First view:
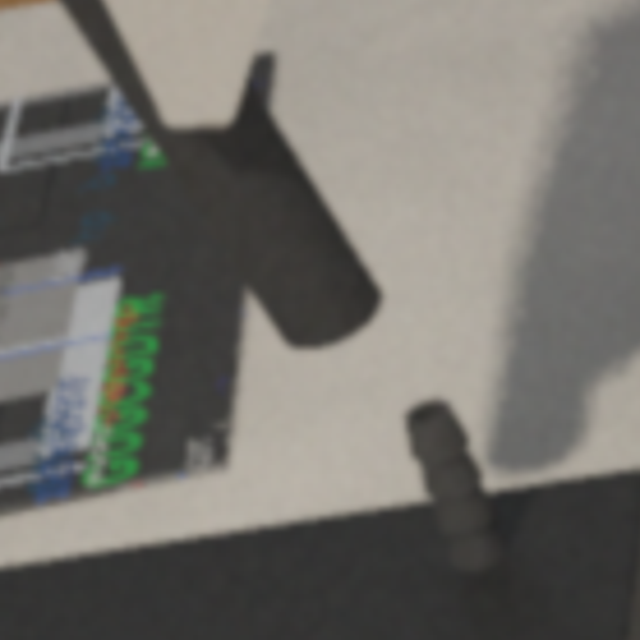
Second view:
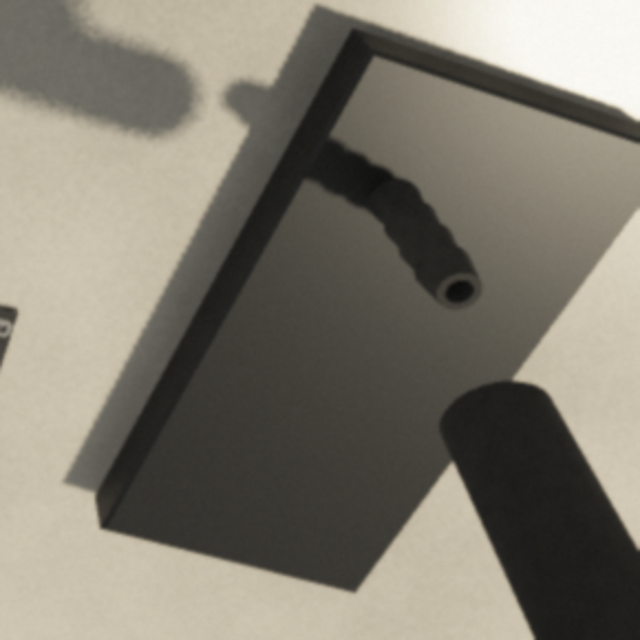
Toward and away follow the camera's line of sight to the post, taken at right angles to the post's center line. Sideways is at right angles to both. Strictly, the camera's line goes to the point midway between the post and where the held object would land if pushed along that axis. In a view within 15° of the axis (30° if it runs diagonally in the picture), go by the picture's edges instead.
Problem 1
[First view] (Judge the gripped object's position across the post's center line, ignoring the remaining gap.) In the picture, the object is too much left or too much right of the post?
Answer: Too much left

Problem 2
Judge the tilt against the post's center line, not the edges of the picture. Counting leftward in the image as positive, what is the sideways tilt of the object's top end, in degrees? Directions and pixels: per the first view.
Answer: 10°

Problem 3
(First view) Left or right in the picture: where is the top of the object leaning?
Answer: Left
